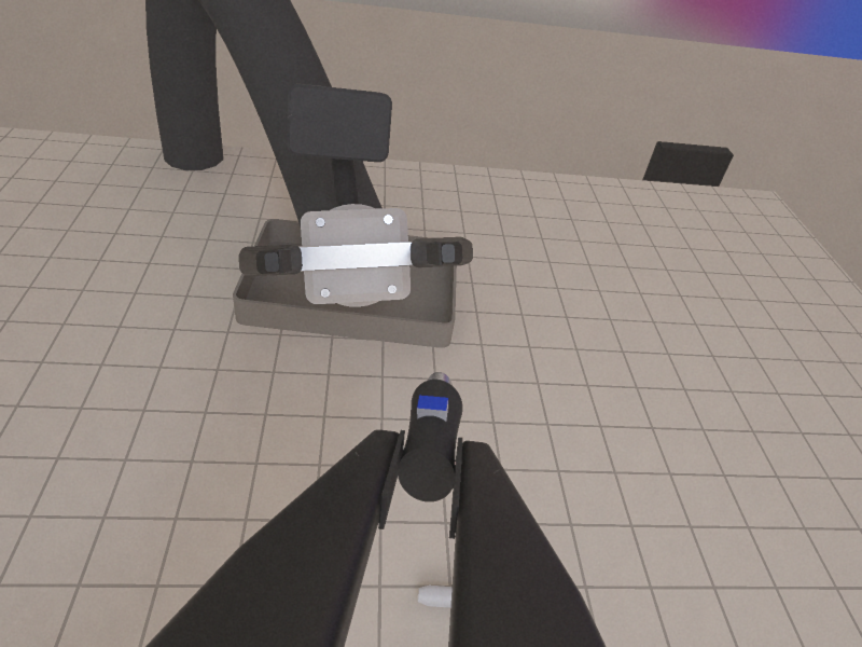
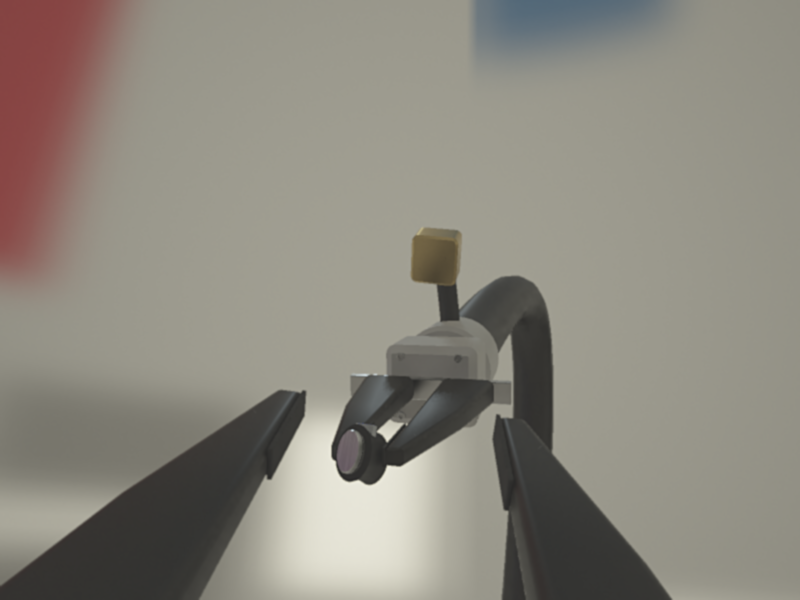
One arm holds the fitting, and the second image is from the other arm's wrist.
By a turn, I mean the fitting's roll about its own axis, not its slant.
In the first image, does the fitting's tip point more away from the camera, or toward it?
away

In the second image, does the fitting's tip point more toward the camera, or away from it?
toward
